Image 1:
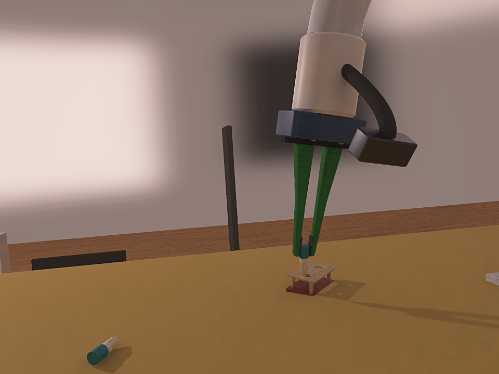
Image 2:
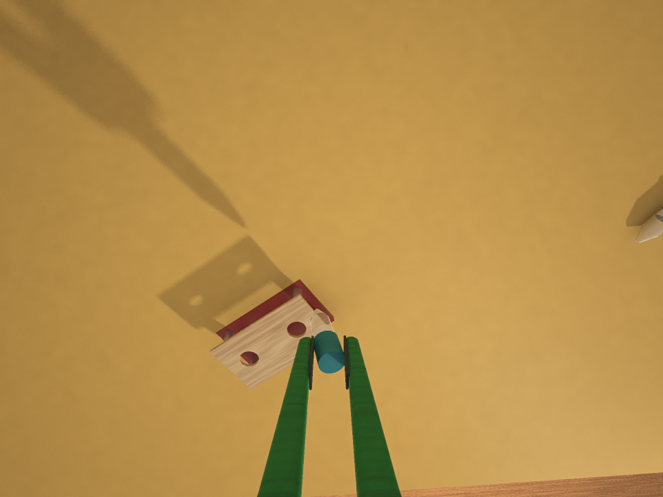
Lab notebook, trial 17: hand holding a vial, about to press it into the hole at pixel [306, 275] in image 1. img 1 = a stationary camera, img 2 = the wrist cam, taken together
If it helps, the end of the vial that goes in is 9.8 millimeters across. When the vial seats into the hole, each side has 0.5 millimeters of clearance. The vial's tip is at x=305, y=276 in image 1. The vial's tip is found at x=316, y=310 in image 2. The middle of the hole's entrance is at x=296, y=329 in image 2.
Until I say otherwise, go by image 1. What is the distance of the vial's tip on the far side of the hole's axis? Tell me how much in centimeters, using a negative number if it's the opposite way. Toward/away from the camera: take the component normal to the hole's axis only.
-1.9
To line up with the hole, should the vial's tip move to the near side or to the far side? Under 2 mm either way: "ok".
Far side
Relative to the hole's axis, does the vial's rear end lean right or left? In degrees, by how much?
Left, 6 deg
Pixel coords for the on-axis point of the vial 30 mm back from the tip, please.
x=303, y=251
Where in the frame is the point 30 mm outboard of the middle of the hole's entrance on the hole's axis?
x=308, y=250
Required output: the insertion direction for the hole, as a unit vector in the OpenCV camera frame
[-0.03, 0.99, 0.17]
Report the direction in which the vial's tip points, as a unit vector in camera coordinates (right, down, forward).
[0.08, 0.98, 0.20]
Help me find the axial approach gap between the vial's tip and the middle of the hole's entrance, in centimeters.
0.5 cm
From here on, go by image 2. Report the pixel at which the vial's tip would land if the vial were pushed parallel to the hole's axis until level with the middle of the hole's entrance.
x=316, y=305
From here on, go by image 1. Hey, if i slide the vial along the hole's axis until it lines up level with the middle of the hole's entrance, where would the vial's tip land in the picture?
x=304, y=281
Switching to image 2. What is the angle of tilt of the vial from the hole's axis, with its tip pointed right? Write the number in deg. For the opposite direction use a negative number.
-7
